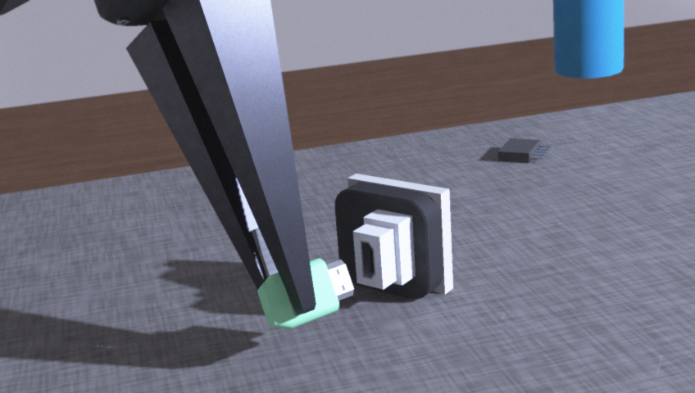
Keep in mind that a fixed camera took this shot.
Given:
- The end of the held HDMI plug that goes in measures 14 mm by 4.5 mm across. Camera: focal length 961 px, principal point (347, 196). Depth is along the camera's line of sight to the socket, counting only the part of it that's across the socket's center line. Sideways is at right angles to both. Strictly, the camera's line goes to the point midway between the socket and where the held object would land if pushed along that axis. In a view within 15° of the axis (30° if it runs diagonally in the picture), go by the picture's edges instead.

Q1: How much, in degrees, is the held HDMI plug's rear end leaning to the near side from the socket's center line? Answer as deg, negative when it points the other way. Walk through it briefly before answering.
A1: If it were straight, the held HDMI plug would be seen about 45° from end-on
It's seen about 59° from end-on
Its rear end leans 59 - 45 = 14° to the far side, so its tip points to the near side
Answer: -14
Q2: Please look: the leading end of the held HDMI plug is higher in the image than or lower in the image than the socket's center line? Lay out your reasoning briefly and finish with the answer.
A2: Tip at (346, 277), socket at (368, 260)
Gap along the axis ≈ 16.5 mm
Pushed straight in, it lands at (372, 261)
Its miss has a component of 3.0 px toward the bottom of the picture
Scale that way ≈ 2.58 px/mm
Offset = 3.0 / 2.58 = 1.2 mm
Answer: lower
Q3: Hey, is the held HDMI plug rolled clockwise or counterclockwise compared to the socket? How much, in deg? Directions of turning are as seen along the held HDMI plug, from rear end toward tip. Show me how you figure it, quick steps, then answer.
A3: Across its tip, its midline runs from (340, 259) to (353, 294)
Matched to the socket, that would run from (345, 260) to (348, 294)
So it's rolled about 26° counterclockwise
Answer: 26° counterclockwise
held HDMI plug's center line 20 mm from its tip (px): (302, 293)
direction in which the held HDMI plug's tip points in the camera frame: [0.80, -0.25, 0.54]
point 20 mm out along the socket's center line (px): (337, 279)
